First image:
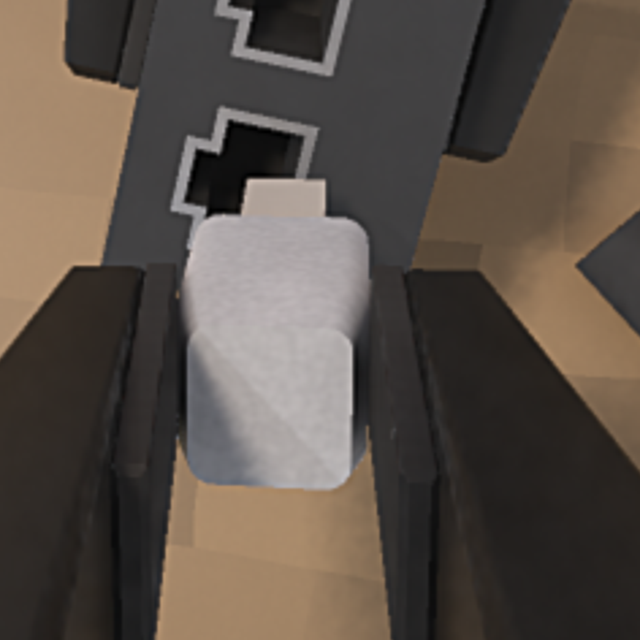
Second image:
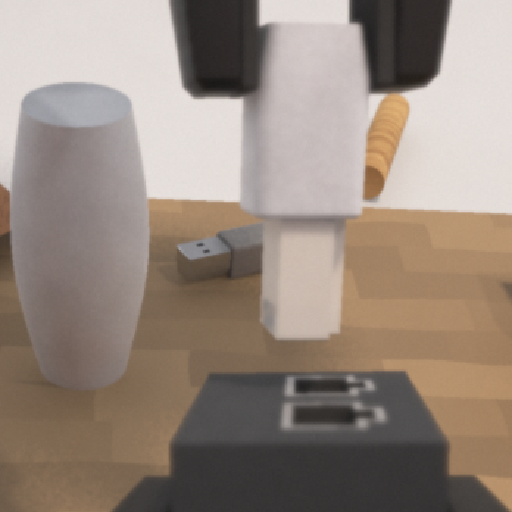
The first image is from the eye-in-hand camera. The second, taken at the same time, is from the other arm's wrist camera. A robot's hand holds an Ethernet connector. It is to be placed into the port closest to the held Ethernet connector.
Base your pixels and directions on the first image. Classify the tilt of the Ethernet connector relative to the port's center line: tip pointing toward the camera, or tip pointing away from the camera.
away
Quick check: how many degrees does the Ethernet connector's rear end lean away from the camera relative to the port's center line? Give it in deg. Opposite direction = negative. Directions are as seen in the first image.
-5
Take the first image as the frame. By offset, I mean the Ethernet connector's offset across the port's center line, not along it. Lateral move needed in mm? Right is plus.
-3.1 mm
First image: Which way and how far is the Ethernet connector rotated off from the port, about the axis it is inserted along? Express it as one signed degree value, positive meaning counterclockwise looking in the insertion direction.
+12°
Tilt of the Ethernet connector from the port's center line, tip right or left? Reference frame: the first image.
right
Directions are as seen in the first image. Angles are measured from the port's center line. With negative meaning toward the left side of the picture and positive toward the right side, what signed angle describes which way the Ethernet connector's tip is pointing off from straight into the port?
+2°
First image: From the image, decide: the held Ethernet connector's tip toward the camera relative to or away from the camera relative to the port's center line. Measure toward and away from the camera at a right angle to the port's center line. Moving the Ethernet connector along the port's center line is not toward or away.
away
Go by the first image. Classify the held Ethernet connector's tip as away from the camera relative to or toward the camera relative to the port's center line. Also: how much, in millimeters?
away, 2.3 mm
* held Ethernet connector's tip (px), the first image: (286, 243)
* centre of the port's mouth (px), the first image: (251, 188)
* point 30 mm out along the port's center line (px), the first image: (245, 333)
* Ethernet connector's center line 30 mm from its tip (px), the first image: (273, 369)
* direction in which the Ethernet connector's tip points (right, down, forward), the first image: [0.15, -0.24, 0.96]
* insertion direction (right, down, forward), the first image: [0.11, -0.33, 0.94]
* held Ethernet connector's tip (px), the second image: (293, 331)
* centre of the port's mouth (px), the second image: (320, 385)
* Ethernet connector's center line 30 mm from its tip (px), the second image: (303, 88)
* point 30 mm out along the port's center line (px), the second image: (319, 146)
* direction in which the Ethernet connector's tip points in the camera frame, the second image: [-0.01, 0.96, 0.29]
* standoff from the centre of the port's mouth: 6.9 mm
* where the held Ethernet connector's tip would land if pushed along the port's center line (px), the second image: (293, 383)
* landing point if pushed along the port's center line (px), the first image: (286, 213)
